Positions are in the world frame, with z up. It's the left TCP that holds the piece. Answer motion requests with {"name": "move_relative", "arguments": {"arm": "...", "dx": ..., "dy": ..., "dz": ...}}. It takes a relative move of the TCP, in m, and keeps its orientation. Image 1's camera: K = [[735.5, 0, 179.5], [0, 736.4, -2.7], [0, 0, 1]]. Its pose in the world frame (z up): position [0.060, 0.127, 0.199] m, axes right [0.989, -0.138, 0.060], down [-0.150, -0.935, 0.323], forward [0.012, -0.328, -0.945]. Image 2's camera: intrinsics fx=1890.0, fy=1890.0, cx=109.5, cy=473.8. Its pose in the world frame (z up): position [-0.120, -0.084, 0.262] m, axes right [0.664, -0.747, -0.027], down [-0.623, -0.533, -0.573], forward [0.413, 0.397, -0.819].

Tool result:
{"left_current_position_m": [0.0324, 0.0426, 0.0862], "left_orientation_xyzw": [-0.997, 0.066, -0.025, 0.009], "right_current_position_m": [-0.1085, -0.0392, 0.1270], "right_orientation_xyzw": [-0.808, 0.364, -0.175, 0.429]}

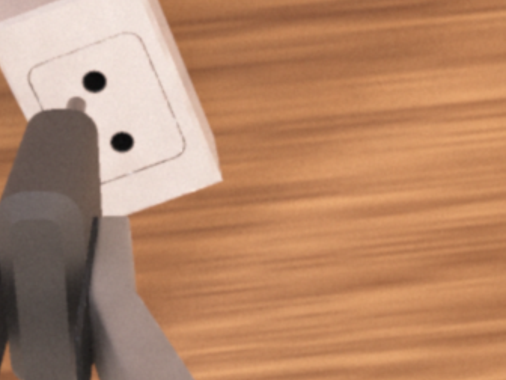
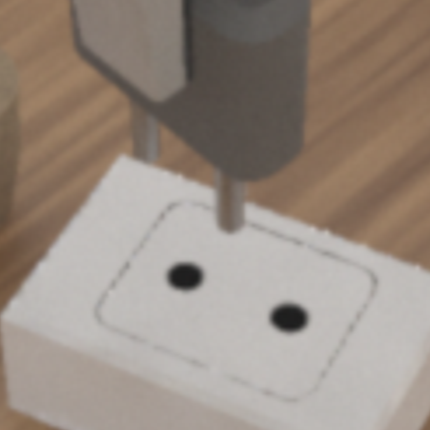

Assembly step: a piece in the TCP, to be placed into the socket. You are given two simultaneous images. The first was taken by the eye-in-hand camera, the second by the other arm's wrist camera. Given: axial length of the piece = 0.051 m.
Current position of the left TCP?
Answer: [0.0324, 0.0426, 0.0862]

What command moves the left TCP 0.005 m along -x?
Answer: {"name": "move_relative", "arguments": {"arm": "left", "dx": -0.0050, "dy": 0.0000, "dz": 0.0000}}
